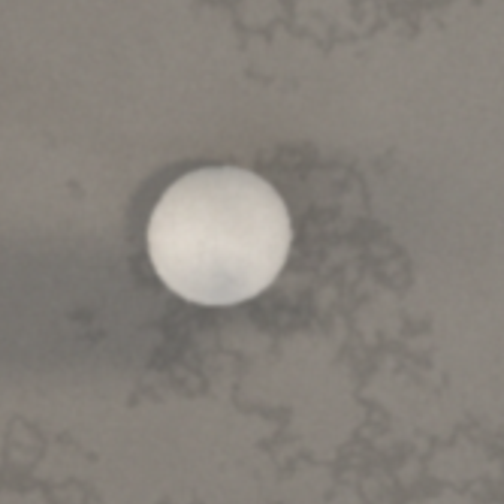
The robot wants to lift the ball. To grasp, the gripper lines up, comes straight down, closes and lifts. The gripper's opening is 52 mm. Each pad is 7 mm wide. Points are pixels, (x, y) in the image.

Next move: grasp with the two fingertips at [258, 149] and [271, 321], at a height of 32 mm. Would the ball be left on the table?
Yes.
